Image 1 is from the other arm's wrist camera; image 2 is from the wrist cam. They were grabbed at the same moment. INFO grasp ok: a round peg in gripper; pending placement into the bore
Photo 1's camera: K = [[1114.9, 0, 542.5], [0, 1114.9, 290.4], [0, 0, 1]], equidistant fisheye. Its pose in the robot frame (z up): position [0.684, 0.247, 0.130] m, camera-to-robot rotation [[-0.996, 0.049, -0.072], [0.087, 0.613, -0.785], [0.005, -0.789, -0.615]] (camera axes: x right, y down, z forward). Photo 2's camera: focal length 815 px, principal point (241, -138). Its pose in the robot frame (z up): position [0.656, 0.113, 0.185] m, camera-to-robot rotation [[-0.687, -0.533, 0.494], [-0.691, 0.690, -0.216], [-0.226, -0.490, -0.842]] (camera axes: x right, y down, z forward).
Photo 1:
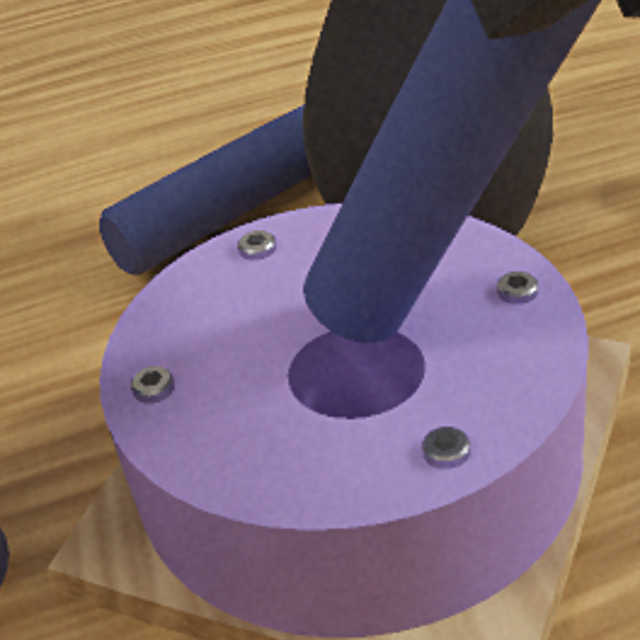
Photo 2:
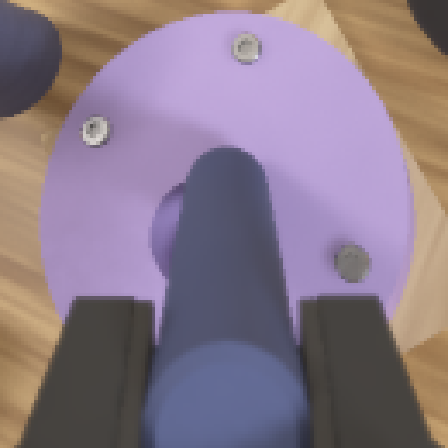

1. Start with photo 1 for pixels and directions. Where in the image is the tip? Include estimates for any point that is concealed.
(350, 306)

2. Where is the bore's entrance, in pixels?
(356, 370)

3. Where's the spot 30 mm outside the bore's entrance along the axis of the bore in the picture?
(332, 184)

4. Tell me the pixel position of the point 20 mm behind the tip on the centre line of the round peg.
(404, 208)

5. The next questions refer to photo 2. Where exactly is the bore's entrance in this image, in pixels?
(199, 232)

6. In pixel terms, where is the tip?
(226, 187)

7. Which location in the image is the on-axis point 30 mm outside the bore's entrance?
(146, 211)

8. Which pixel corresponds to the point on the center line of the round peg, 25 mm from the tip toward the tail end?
(226, 235)

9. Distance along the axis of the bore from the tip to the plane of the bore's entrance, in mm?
4.0 mm

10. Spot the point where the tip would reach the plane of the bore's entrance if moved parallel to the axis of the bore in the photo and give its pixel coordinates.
(231, 190)

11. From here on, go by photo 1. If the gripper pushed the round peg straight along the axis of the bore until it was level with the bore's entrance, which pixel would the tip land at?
(353, 327)

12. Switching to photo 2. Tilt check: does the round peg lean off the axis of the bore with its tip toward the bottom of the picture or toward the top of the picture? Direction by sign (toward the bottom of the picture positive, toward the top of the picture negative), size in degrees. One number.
-16

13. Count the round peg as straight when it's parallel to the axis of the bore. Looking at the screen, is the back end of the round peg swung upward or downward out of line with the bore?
downward

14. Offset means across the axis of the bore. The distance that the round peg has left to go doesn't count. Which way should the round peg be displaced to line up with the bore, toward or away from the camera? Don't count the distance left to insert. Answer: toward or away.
away

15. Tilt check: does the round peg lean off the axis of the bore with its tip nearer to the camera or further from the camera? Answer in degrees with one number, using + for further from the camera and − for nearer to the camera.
23

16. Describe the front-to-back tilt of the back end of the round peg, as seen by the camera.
Leaning toward the camera
